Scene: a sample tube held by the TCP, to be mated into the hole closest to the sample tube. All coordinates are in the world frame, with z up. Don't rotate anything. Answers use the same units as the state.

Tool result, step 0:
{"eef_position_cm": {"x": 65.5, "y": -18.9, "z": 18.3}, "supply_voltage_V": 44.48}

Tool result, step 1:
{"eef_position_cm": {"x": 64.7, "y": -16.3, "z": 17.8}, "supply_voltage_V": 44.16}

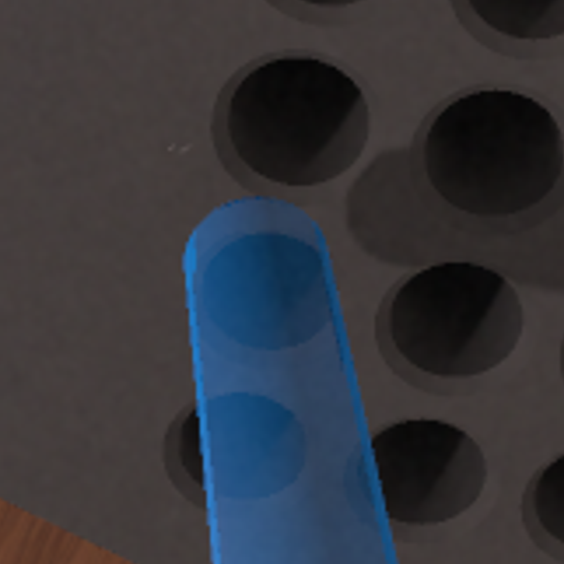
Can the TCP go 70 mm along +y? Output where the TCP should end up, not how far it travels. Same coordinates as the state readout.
{"x": 64.7, "y": -9.3, "z": 17.8}

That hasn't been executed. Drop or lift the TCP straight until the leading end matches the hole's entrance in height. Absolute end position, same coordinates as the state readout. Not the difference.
{"x": 64.7, "y": -16.3, "z": 15.8}
